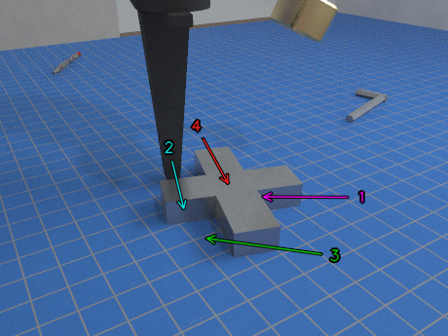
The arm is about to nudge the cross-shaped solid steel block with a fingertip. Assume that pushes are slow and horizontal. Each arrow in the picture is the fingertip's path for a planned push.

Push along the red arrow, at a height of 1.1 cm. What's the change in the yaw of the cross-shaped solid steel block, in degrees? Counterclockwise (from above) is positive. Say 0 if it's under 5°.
0

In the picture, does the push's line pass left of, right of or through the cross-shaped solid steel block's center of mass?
Through it

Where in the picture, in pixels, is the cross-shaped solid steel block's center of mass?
(230, 193)

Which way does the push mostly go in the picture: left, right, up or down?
down
